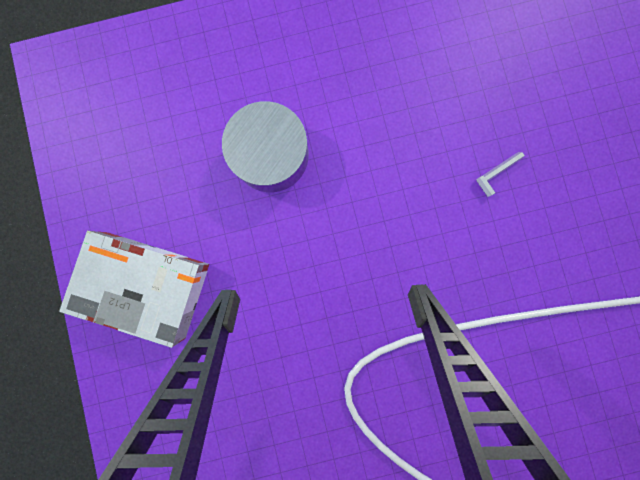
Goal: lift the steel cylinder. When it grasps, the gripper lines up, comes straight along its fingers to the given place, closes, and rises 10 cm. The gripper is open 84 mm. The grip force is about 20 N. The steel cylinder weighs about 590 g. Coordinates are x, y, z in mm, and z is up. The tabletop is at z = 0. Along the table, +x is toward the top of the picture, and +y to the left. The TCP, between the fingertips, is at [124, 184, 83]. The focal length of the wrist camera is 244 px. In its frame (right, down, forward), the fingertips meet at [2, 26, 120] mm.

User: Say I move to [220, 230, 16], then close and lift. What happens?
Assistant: It's held firmly, and lifts cleanly.

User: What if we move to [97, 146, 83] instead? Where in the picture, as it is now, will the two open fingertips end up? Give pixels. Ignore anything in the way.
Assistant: [314, 350] and [488, 346]

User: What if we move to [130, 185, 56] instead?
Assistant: [250, 276] and [390, 272]

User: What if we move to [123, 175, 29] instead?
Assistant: [276, 281] and [395, 278]

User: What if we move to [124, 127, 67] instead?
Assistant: [349, 289] and [501, 285]

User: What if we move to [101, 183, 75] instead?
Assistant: [243, 334] and [405, 330]

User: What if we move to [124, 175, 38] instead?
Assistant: [273, 282] and [398, 278]

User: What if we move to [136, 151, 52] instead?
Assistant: [307, 265] and [443, 261]

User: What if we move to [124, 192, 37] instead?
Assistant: [248, 282] and [372, 278]
